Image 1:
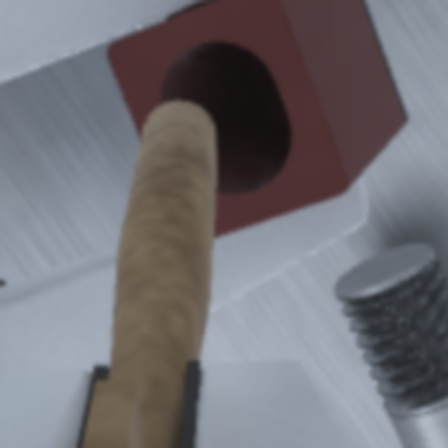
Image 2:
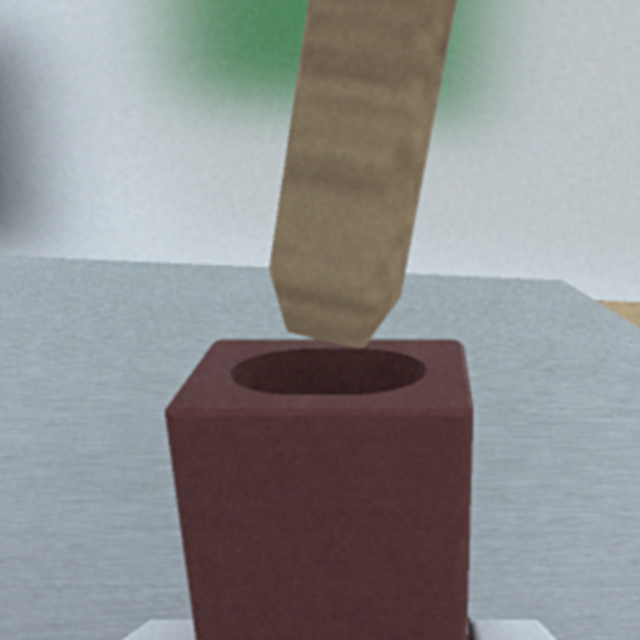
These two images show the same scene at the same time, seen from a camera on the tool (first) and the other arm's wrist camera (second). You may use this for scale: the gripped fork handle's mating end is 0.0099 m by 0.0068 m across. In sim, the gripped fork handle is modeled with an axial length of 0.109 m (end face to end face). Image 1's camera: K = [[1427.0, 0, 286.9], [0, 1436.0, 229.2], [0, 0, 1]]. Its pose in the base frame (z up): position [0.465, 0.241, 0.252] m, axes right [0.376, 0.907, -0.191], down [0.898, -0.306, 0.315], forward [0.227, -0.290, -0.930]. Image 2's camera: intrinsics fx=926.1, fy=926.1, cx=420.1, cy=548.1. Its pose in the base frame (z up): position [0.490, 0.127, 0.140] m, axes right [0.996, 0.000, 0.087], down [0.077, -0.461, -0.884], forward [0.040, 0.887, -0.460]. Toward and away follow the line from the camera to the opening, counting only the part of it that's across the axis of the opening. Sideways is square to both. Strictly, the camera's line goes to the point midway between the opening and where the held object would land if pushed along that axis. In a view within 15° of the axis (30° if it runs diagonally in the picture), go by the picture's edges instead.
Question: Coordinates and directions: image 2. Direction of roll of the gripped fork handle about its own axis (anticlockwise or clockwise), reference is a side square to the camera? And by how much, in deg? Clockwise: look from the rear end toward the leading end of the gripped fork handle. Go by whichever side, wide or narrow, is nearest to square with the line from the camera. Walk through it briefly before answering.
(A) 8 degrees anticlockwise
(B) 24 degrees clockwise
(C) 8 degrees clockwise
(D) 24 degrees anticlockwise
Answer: Across its leading end, its midline runs from (289, 330) to (362, 347)
Square to the camera, that would run from (285, 330) to (365, 346)
So it's rolled about 24° clockwise
Answer: B

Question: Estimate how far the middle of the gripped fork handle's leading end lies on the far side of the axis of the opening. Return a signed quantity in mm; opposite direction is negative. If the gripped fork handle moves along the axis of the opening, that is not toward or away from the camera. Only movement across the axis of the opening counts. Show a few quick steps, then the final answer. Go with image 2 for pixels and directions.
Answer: Image 2: leading end at (325, 338), opening at (328, 370)
Image 1: leading end at (181, 139), opening at (225, 118)
Let g be the gap along the axis, d the offset away from image 2's camera, and s the offset to the right in image 2
s ≈ -0.2 mm
In image 2 it looks 2.3 mm out along the axis: 0.96 g + 0.29 d = 2.3
In image 1 it looks 4.7 mm out along the axis: 0.32 g - 0.95 d + 0.08 s = 4.7
Solving: g = 3.5 mm, d = -3.8 mm
Answer: -3.8

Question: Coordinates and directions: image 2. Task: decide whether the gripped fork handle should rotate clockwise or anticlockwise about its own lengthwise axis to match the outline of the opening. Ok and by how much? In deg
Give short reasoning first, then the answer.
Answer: Across its leading end, its midline runs from (289, 330) to (362, 347)
Matched to the opening, that would run from (285, 330) to (365, 346)
So it's rolled about 20° clockwise
Answer: Anticlockwise, 20 degrees

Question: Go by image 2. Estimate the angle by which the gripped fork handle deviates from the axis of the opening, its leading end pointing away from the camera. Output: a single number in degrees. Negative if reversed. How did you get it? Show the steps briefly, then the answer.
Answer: If it were straight, the gripped fork handle would be seen about 75° from end-on
It's seen about 86° from end-on
Its rear end leans 86 - 75 = 11° further from the camera, so its leading end points nearer to the camera
Answer: -11

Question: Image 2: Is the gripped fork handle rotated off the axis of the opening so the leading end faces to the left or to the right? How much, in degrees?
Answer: Left, 13 degrees
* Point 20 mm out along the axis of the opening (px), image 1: (162, 157)
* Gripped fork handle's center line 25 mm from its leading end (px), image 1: (170, 230)
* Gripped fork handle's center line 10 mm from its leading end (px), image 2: (349, 195)
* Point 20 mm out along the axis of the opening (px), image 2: (315, 85)
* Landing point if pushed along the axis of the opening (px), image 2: (327, 385)
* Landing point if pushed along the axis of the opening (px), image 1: (192, 133)

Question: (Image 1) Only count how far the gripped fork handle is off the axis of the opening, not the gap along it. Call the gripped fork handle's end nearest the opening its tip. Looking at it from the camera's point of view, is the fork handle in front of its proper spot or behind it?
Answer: behind

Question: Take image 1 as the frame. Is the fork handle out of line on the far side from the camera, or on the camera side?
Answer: On the far side from the camera, 3.8 mm.
